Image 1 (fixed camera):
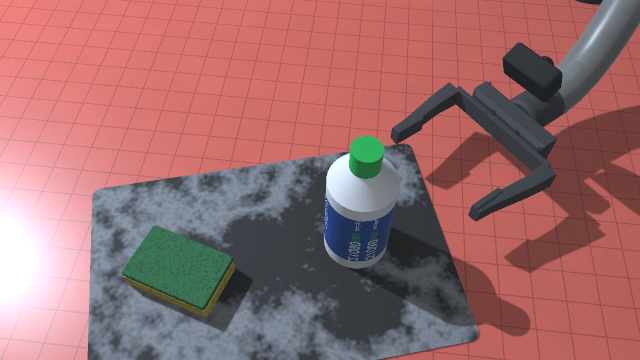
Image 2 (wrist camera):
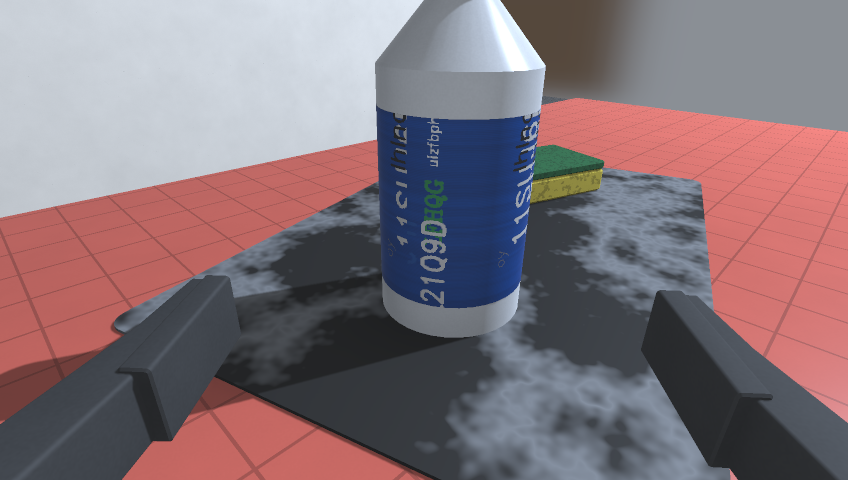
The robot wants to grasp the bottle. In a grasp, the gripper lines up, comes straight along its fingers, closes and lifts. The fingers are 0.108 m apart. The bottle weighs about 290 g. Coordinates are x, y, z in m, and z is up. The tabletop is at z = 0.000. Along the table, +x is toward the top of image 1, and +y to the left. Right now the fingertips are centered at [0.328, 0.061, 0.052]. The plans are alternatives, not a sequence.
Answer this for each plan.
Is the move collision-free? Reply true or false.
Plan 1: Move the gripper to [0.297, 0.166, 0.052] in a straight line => false
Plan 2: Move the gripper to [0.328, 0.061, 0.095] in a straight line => true
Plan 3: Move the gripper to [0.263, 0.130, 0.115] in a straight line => true
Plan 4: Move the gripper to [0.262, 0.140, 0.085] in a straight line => true
